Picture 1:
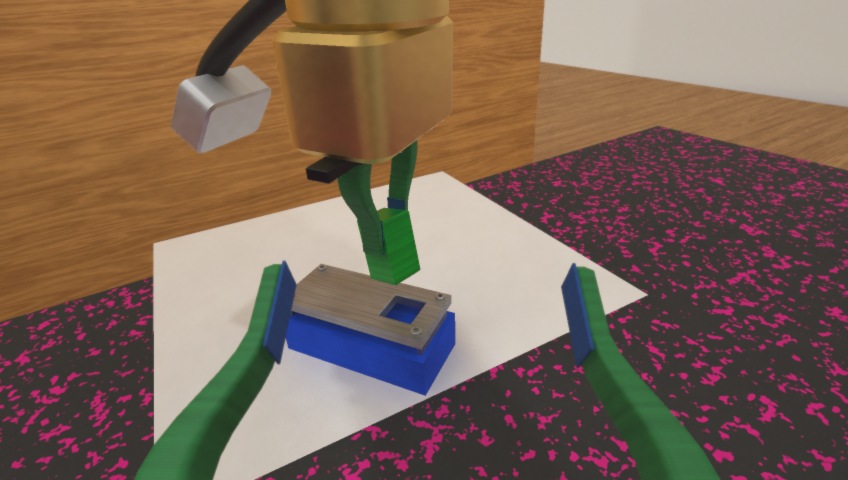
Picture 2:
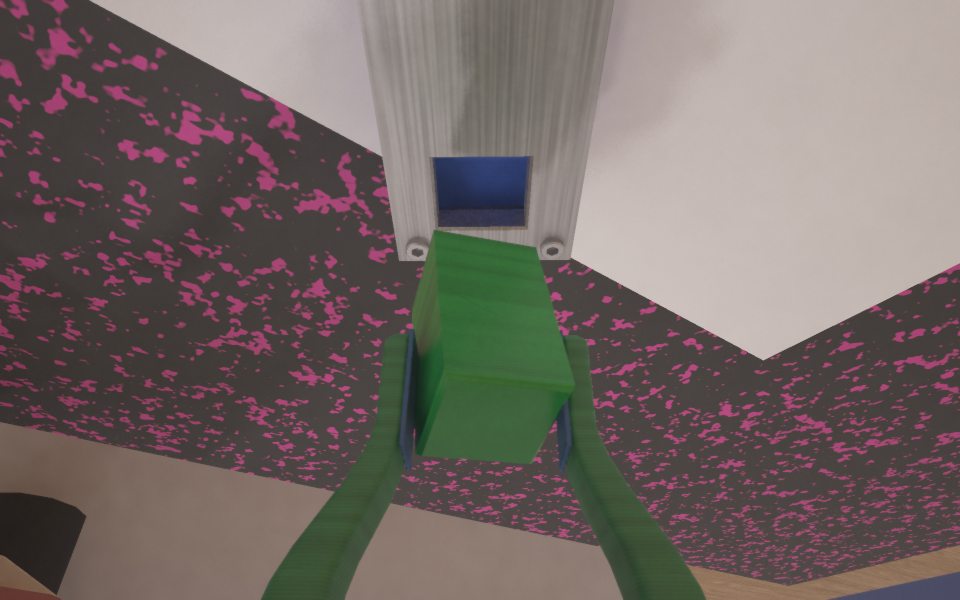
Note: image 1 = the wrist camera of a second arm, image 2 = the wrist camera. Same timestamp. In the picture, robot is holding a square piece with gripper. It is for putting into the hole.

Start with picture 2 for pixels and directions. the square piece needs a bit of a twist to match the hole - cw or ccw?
ccw
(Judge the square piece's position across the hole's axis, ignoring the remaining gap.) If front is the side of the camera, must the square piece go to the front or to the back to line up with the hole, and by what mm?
To the back, 1.1 mm.
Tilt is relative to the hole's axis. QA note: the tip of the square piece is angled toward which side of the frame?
Left
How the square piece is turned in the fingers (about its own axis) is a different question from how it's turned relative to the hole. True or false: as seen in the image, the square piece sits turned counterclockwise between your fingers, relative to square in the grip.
False
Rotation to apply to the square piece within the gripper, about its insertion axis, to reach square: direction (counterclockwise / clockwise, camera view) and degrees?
counterclockwise, 16°
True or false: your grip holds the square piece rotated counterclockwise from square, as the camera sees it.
False
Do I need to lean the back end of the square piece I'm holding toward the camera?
No.
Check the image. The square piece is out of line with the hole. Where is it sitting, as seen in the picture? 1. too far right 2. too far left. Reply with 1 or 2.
2
